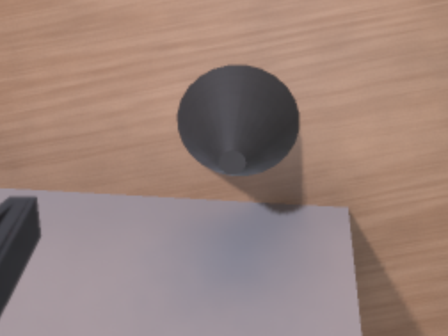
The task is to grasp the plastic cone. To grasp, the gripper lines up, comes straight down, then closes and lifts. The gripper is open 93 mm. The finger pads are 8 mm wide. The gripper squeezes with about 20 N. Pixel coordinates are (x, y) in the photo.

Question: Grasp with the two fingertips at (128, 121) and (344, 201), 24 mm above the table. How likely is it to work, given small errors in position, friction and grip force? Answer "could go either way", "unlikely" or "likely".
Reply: could go either way
